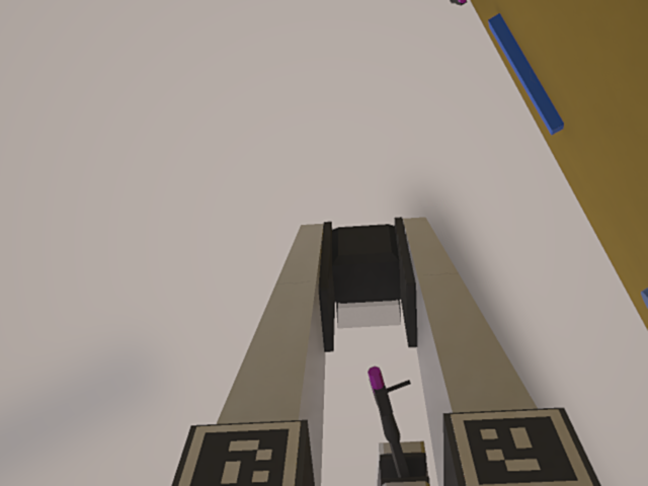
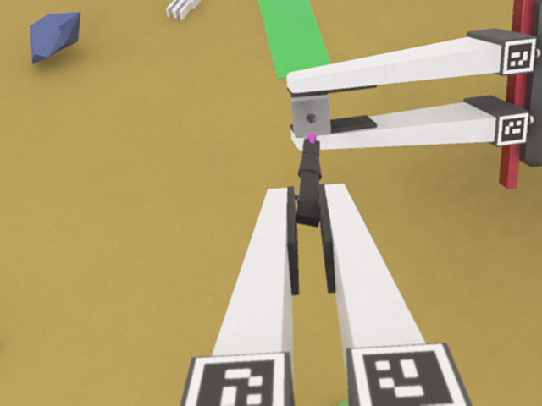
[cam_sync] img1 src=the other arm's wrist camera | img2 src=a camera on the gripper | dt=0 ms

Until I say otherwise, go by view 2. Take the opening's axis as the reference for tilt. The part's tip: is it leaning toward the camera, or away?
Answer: toward
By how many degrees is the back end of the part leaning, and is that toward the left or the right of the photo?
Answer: 4°, toward the left.
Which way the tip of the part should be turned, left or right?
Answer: It should be turned to the left.
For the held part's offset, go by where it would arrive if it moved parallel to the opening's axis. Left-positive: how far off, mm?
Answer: 1.0 mm
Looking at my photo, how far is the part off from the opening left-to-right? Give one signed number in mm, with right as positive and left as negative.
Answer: -1.0 mm
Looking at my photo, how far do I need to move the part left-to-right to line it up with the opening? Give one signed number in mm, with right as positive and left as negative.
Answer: +1.0 mm
